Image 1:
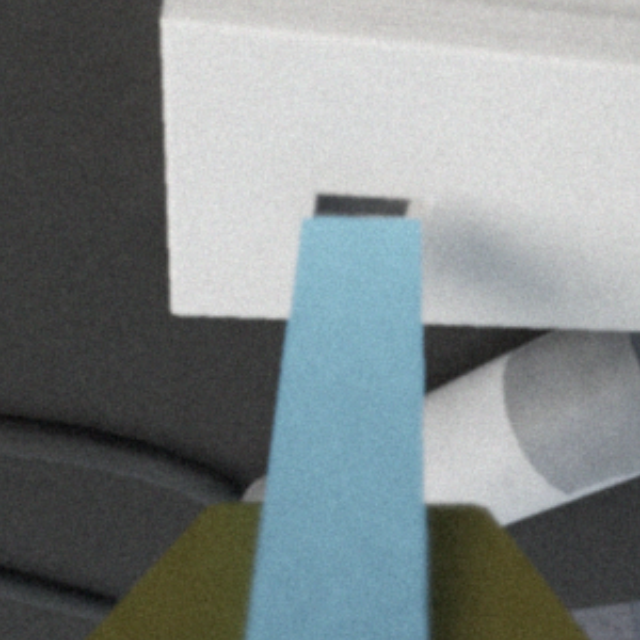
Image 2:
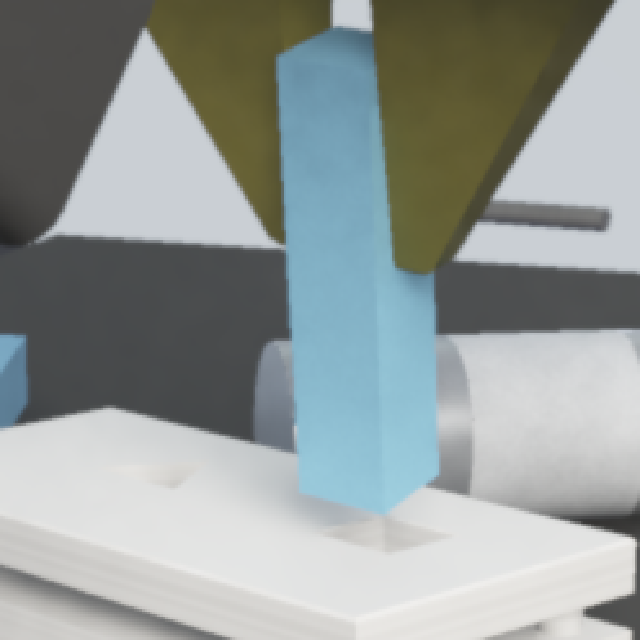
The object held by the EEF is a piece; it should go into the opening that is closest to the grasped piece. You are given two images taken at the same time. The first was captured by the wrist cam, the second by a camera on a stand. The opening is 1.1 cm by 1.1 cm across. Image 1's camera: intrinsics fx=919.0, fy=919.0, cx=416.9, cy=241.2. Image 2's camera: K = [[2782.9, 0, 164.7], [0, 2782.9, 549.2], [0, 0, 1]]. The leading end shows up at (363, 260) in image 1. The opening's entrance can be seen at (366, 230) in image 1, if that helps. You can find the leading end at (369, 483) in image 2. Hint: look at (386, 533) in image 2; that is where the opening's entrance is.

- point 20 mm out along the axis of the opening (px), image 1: (375, 414)
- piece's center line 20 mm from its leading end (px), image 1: (353, 442)
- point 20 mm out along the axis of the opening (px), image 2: (391, 351)
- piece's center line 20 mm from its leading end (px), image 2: (362, 309)
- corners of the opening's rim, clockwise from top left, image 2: (314, 532), (383, 514), (458, 534), (389, 553)
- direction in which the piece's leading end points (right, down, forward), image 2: [0.07, 0.88, 0.47]
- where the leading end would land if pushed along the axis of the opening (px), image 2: (367, 542)
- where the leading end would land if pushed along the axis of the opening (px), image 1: (360, 204)
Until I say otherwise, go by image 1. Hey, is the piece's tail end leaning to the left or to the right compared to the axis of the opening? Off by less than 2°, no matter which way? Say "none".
left
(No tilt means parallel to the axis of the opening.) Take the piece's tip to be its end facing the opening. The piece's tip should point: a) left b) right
a
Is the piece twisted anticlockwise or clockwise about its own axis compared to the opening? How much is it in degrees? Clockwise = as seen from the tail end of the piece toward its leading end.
10° anticlockwise
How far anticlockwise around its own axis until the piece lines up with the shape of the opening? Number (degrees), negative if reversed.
-10
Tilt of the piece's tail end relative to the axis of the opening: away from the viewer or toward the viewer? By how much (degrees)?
12° toward
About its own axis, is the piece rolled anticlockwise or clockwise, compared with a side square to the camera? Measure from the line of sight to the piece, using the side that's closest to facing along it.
anticlockwise
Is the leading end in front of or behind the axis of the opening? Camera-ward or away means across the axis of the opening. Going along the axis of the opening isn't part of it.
in front
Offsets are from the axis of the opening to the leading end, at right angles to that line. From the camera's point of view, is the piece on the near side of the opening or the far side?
The near side.
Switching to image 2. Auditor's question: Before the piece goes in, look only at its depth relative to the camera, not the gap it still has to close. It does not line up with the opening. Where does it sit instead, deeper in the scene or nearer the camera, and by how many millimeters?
Nearer the camera, 3.9 mm
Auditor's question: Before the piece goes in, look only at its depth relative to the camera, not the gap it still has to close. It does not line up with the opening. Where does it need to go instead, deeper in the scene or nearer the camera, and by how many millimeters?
Deeper in the scene, 3.9 mm
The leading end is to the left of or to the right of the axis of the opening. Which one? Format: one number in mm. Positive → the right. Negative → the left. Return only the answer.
-2.0
